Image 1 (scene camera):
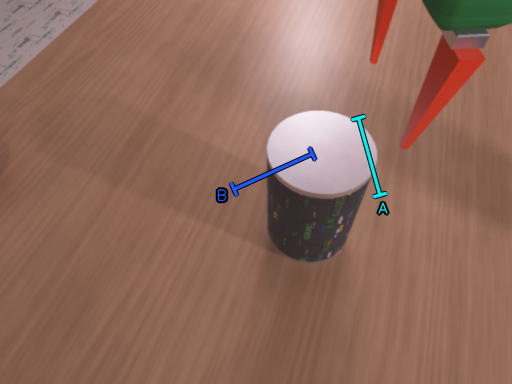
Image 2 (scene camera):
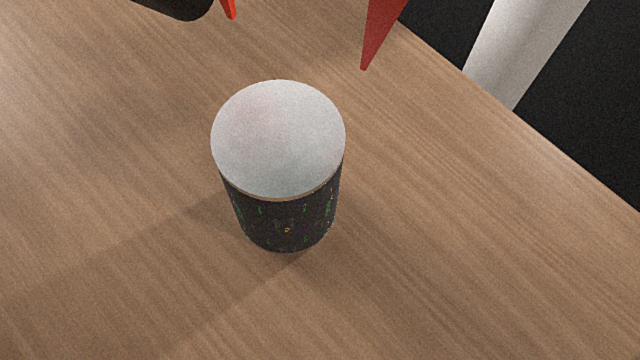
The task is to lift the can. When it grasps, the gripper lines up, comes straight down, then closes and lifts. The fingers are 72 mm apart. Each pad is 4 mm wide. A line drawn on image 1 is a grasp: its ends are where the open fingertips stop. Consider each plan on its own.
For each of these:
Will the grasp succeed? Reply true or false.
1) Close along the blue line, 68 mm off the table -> false
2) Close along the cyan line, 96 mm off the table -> false
